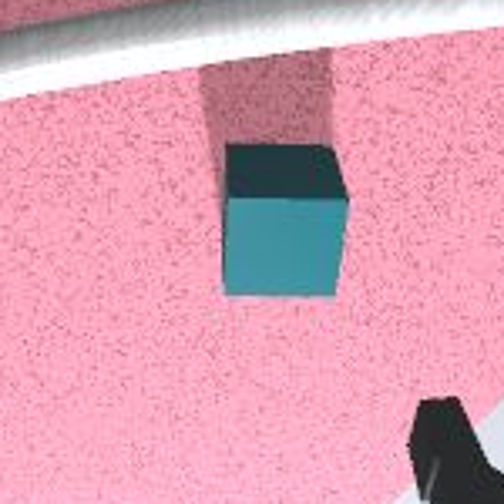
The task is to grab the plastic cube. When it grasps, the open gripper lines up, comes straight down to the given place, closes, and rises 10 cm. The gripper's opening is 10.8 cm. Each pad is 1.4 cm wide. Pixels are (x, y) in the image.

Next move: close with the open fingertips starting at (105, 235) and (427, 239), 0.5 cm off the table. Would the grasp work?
Yes.
